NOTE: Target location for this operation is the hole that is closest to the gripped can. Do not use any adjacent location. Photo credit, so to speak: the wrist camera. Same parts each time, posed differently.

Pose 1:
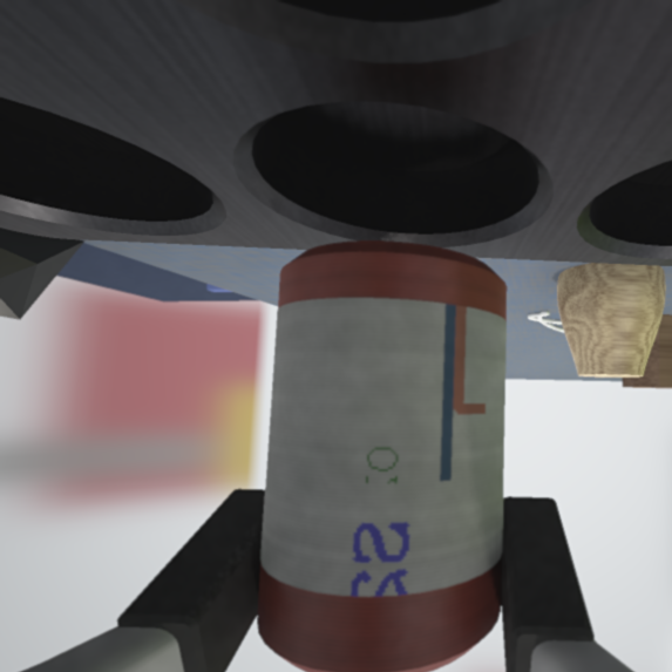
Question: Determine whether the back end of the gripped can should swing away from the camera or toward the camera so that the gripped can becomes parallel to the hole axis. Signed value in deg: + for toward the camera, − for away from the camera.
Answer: 0
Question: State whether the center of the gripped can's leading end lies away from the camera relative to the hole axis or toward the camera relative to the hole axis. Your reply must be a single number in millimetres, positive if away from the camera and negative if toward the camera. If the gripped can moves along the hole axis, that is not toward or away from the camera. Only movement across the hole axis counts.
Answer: 0
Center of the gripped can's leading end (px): [398, 272]
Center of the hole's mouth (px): [401, 199]
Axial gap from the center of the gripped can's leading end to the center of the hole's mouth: 11 mm

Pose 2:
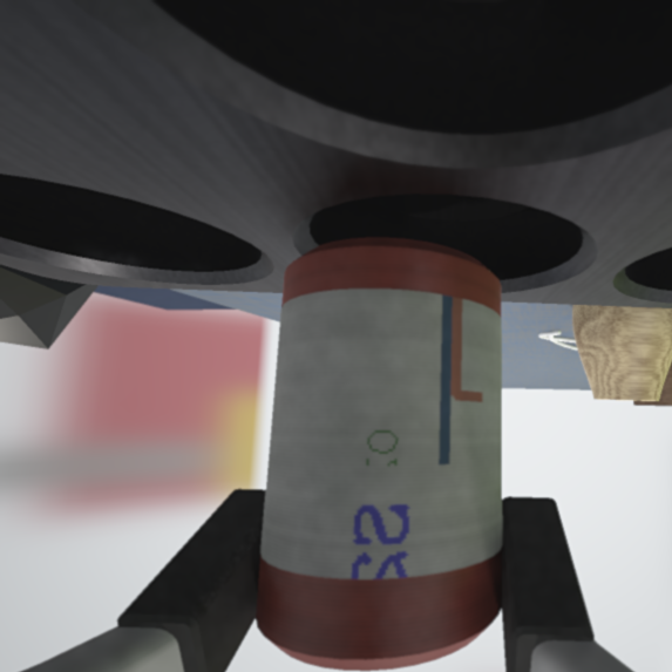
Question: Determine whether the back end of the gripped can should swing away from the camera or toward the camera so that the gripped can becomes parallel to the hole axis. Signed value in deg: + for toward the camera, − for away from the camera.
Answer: -4
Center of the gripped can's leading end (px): [397, 275]
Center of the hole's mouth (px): [447, 260]
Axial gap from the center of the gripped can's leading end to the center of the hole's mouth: 3 mm

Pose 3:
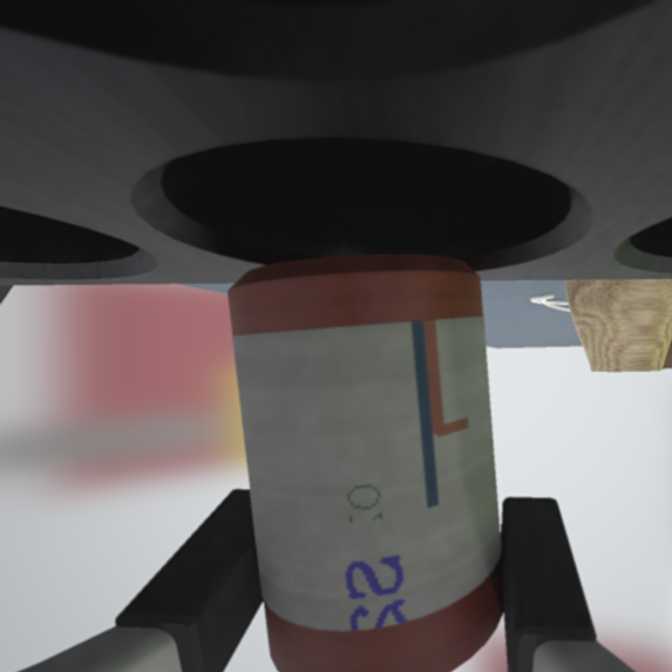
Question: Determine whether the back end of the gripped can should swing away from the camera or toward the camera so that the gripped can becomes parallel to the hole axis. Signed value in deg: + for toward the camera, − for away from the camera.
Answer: 4
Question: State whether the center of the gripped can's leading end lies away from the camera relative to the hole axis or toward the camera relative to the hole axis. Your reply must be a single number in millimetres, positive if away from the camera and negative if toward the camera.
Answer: 11
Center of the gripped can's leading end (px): [360, 272]
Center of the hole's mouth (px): [384, 238]
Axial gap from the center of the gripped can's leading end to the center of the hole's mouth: 2 mm

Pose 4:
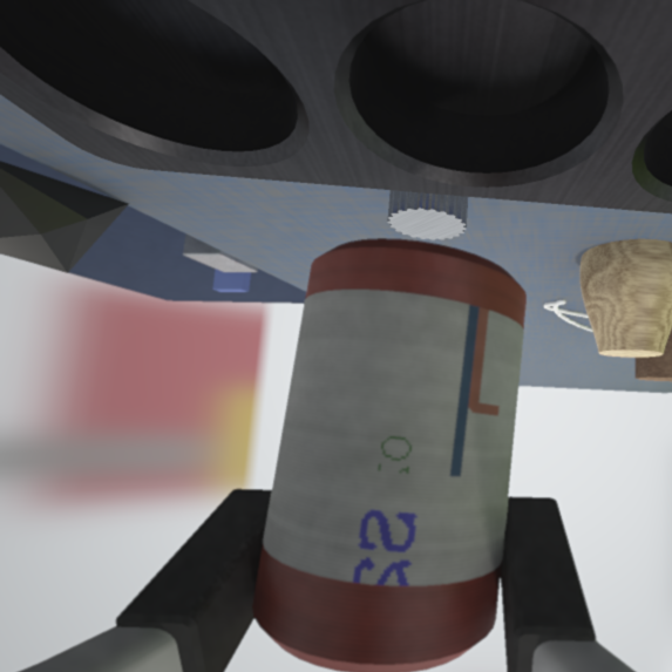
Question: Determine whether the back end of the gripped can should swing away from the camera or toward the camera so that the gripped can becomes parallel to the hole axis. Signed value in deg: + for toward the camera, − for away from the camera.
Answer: -2
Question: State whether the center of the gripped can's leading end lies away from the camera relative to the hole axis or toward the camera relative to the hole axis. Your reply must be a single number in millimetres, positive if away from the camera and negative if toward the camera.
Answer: -1
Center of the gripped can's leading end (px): [422, 276]
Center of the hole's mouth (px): [477, 120]
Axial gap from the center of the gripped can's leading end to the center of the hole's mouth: 26 mm

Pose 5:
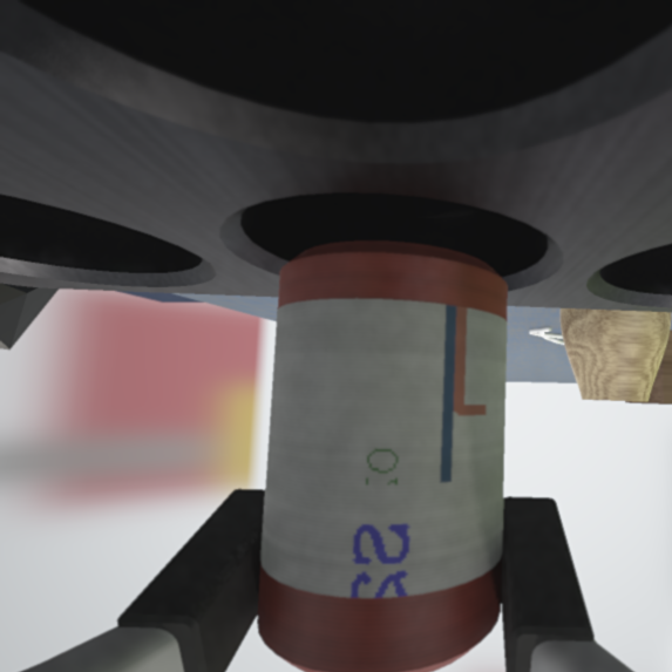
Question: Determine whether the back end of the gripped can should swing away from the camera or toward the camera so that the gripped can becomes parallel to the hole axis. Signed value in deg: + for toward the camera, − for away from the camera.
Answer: 0
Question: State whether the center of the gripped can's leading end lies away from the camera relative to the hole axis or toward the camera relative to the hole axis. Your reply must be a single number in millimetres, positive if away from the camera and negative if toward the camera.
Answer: 3
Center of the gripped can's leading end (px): [398, 272]
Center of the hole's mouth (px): [401, 263]
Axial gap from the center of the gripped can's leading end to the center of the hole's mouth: 1 mm
